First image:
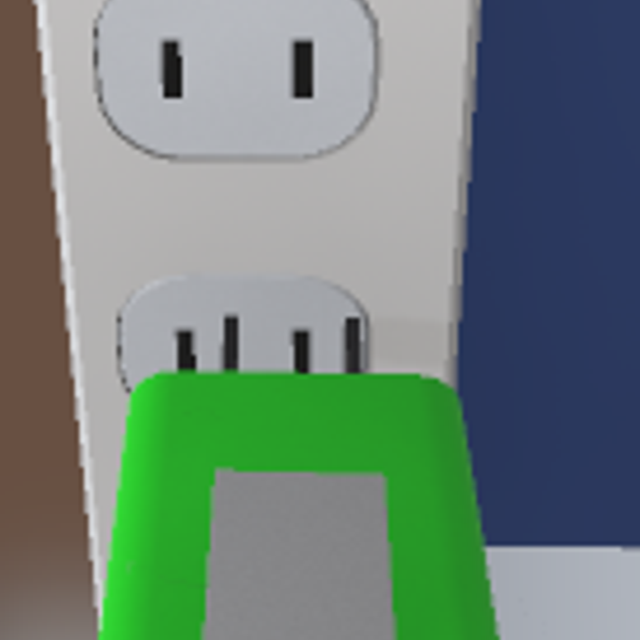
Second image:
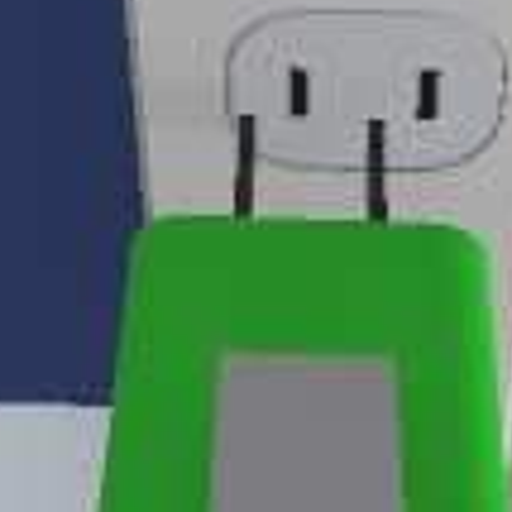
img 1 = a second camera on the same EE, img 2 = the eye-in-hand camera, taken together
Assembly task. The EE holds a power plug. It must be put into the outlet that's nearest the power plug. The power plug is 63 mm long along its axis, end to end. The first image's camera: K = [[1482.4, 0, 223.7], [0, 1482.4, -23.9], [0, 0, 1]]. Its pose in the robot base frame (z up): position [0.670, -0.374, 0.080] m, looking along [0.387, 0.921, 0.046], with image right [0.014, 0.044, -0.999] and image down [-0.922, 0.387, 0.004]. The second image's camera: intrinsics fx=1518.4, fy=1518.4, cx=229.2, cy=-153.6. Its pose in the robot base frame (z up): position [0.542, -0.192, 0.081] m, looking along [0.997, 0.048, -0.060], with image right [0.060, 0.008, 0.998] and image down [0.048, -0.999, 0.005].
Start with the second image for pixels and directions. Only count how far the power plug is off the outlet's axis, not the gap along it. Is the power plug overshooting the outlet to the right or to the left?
left

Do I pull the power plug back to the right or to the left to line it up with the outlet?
right
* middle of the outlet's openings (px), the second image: [363, 93]

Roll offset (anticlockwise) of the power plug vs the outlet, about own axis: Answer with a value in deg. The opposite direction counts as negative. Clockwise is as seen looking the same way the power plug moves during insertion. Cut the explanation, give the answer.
-0.9
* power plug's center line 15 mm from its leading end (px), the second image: [308, 261]
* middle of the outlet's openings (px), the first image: [243, 353]
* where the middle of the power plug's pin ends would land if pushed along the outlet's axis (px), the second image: [311, 121]
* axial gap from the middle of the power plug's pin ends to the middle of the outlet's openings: 1.9 mm

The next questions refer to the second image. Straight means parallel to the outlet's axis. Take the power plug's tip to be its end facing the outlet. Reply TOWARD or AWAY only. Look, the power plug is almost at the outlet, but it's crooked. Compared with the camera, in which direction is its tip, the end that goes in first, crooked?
TOWARD

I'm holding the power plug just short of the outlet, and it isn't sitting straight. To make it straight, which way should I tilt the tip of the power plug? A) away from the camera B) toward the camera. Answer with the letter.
A
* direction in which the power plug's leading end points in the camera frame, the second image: [0.06, -0.63, 0.78]
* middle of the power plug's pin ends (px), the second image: [311, 135]
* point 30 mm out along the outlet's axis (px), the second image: [371, 350]
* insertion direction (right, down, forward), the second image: [0.05, -0.58, 0.81]
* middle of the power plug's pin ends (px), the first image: [291, 338]
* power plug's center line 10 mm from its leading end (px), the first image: [292, 403]

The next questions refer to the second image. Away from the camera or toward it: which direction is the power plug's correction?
Toward the camera.

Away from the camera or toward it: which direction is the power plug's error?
Away from the camera.
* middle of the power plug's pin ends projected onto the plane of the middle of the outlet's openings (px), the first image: [291, 326]
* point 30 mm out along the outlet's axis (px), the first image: [235, 584]

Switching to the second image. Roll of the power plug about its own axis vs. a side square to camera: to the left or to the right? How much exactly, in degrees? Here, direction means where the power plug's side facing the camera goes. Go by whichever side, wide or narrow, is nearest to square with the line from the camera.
0.1° right

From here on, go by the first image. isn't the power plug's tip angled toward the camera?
no

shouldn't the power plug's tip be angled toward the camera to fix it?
yes
